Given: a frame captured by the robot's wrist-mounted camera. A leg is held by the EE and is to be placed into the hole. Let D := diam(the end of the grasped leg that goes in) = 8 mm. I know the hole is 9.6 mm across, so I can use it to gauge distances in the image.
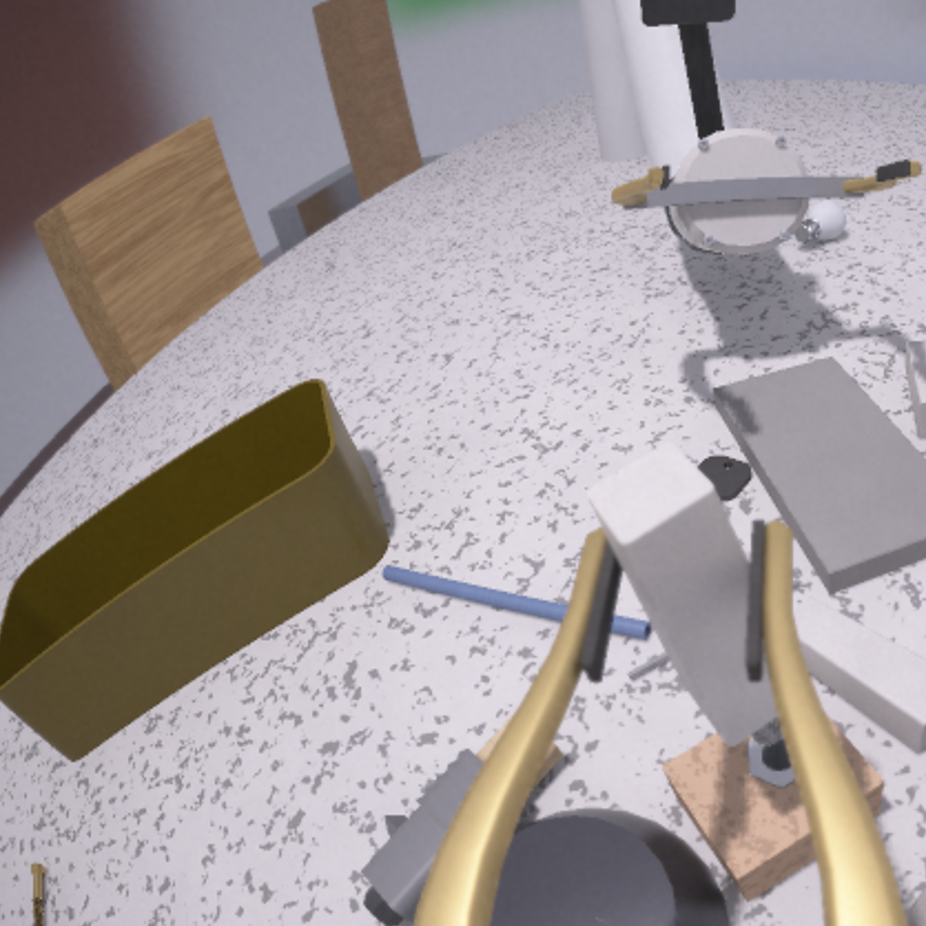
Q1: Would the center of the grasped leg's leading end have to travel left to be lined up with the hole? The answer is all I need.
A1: No

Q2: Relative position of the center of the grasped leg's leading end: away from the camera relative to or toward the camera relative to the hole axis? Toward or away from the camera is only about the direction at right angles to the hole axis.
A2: Toward

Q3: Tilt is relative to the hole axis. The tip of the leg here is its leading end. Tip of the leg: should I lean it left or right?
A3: Left.

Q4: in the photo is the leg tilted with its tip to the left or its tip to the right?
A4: right

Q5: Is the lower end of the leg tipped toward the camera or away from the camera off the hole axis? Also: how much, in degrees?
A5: Away, 0.1 degrees

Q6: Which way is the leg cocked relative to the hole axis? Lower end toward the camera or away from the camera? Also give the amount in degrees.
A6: Away, 0.1 degrees
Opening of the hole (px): (779, 754)
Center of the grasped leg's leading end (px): (768, 731)
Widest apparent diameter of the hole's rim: 36 px
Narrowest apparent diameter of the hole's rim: 31 px
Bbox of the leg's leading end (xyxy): [752, 716, 784, 745]
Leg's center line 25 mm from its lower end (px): (739, 676)
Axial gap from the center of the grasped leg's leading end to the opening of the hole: 25.8 mm
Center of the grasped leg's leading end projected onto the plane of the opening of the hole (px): (776, 776)
